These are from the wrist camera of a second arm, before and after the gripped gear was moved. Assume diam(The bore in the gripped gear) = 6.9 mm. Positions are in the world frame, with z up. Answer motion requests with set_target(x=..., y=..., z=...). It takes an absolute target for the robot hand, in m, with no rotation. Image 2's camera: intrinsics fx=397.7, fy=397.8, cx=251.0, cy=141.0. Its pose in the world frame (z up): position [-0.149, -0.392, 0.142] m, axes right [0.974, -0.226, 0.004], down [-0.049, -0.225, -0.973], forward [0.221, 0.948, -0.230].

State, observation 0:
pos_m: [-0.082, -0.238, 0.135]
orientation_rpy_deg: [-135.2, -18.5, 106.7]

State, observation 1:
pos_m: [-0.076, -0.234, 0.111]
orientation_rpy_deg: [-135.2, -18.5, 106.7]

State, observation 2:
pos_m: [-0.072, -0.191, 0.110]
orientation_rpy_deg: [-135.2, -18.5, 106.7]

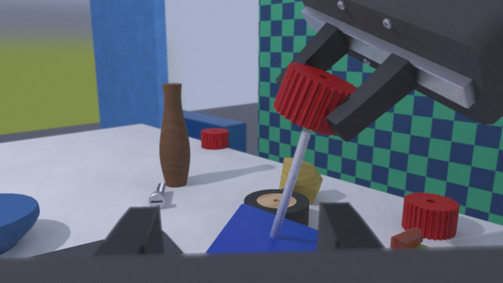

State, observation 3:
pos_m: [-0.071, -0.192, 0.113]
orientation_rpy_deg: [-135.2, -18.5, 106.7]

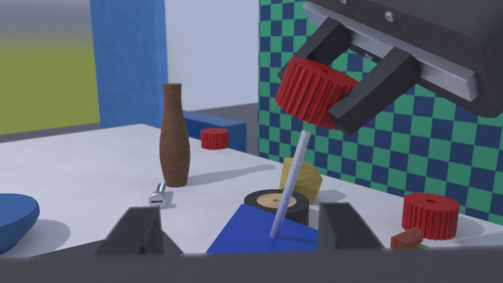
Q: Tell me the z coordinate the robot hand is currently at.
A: 0.113

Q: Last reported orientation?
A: [-135.2, -18.5, 106.7]
